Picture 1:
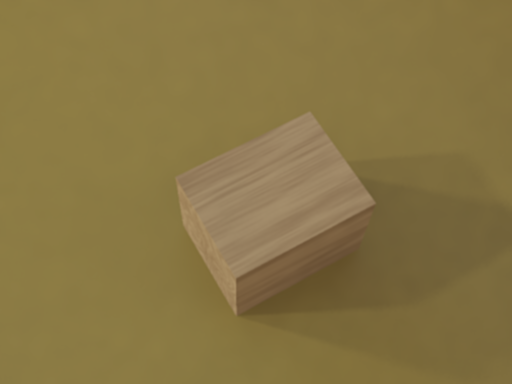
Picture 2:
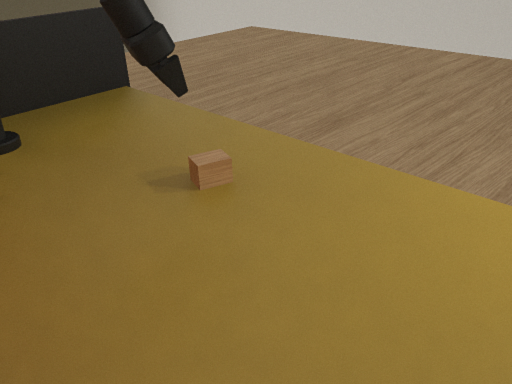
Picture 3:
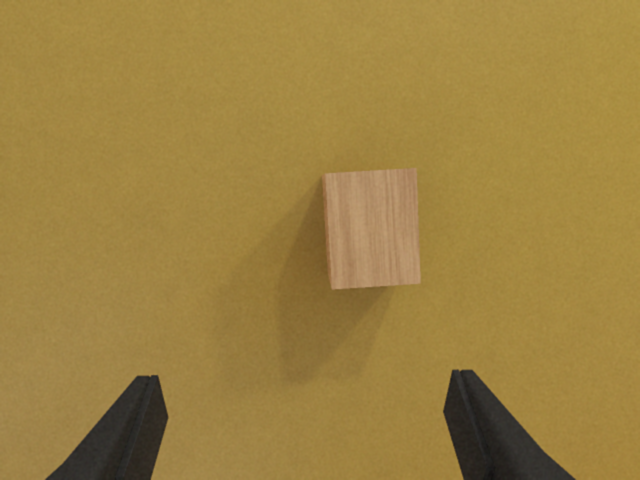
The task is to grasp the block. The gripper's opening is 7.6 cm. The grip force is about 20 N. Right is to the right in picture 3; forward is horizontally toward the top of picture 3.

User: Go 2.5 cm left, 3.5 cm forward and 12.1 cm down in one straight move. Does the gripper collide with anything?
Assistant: Yes
